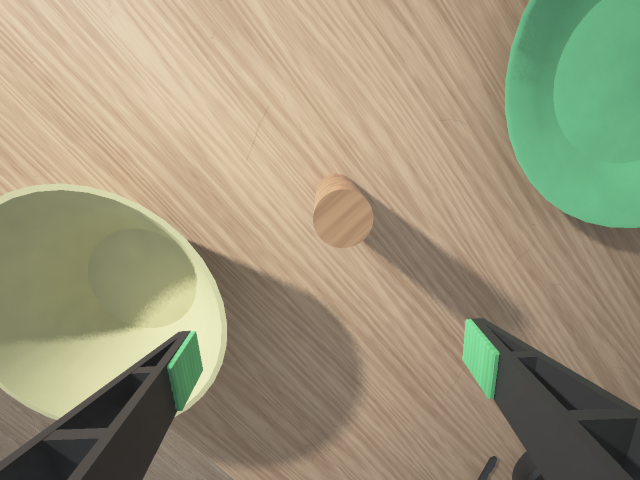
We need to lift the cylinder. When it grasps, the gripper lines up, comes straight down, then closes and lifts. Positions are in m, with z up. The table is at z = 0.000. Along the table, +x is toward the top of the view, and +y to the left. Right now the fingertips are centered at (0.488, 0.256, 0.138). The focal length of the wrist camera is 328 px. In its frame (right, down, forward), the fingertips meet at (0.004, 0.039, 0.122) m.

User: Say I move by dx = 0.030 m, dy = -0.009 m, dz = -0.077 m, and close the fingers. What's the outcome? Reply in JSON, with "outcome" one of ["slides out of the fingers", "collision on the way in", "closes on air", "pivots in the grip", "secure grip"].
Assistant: {"outcome": "secure grip"}

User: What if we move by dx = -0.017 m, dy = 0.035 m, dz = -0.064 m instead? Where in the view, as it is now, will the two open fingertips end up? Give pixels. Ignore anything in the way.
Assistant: (181, 308) and (351, 300)

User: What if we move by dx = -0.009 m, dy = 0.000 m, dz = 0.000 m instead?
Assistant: (202, 371) and (460, 361)

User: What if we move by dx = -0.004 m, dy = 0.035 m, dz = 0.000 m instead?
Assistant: (109, 359) and (368, 348)

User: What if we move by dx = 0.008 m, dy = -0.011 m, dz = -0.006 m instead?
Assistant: (231, 323) and (488, 311)

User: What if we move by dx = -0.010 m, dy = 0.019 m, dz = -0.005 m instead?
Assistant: (158, 365) and (406, 355)

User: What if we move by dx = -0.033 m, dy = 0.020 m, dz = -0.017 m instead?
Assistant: (178, 391) and (394, 382)

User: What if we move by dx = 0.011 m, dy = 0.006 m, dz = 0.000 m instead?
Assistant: (180, 325) and (450, 313)
